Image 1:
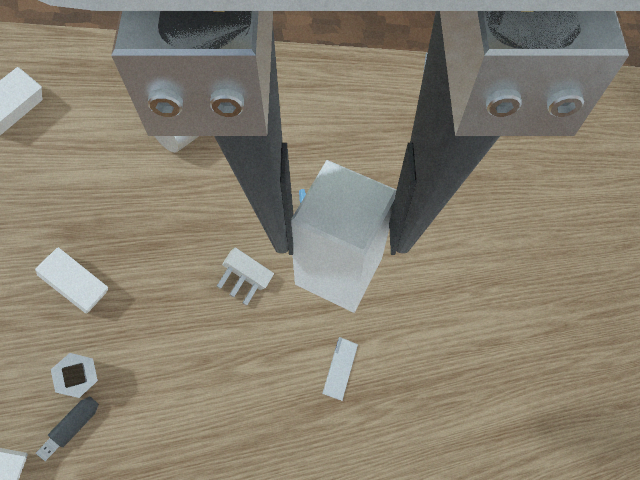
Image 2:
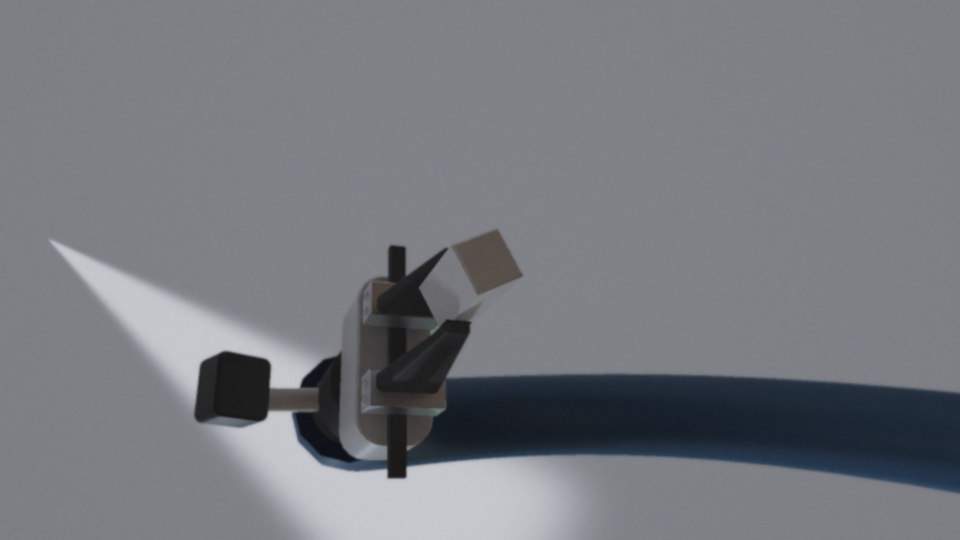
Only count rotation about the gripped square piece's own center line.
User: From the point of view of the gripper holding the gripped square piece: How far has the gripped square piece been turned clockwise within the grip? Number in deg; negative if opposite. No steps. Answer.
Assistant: +27.0
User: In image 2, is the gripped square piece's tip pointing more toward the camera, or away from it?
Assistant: toward
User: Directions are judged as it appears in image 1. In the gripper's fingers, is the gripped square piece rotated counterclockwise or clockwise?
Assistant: clockwise
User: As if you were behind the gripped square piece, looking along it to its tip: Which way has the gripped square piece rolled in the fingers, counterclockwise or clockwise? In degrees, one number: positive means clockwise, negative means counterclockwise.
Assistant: +27.0
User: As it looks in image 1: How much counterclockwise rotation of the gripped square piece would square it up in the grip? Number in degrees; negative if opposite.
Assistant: +27.0
